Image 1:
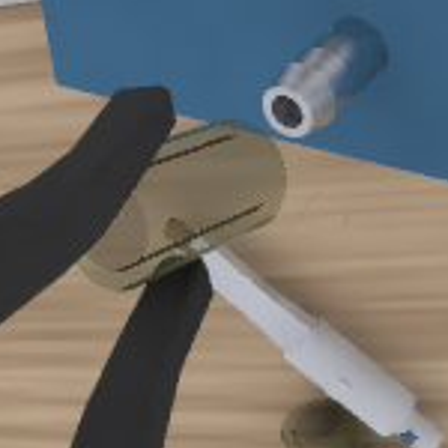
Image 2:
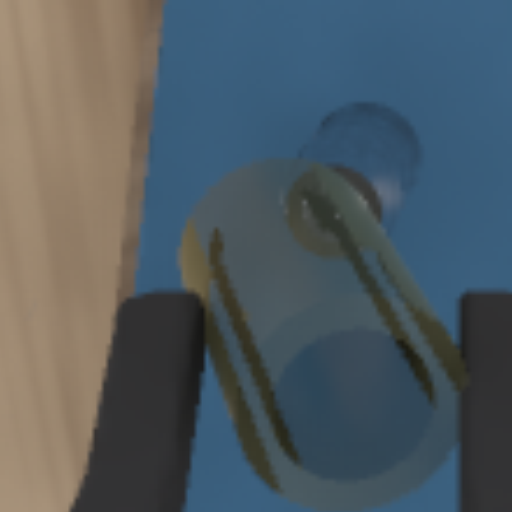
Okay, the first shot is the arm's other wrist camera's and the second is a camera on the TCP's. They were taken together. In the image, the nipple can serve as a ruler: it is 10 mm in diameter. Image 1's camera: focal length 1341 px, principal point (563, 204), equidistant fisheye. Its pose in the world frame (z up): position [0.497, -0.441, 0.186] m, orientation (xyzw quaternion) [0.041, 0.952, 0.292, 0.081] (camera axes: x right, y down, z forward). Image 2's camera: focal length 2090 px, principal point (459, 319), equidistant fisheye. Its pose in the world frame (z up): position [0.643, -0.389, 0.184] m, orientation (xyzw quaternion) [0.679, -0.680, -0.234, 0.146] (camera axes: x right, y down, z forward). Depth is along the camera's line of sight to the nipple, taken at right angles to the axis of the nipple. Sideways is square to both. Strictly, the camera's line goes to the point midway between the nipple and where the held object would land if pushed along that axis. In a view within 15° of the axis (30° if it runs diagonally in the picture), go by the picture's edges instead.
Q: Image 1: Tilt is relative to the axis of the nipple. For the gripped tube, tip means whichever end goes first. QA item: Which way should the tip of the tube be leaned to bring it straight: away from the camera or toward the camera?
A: The tip should be leaned 16.3° toward the camera.
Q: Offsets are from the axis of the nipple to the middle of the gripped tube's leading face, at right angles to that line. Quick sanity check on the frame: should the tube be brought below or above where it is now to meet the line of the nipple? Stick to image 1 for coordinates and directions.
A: Above
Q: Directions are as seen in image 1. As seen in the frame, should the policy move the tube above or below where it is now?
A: Above
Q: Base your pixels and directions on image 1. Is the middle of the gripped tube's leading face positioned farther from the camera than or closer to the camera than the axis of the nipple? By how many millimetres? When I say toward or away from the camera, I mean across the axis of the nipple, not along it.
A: 1.6 mm farther
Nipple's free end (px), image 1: (287, 112)
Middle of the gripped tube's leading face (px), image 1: (236, 175)
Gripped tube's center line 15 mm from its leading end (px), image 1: (173, 200)
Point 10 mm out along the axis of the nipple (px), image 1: (247, 148)
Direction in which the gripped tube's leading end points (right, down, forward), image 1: [0.30, -0.22, 0.93]
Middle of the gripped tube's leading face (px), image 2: (278, 251)
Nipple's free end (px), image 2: (333, 211)
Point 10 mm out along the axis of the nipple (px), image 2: (314, 245)
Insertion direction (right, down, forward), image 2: [0.09, -0.30, 0.95]
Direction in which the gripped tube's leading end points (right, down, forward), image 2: [-0.25, -0.37, 0.89]
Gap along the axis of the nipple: 13.0 mm
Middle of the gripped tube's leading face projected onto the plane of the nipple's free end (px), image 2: (306, 208)
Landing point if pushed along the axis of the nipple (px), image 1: (288, 126)
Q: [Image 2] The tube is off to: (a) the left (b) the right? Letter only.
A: a
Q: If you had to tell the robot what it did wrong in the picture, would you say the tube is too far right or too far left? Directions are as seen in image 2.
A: I'd say it's too far left.
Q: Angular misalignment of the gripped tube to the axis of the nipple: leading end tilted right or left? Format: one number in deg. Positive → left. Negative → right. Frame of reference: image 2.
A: 19.2
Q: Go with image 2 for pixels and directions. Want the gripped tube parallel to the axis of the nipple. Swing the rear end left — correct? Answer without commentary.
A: Yes
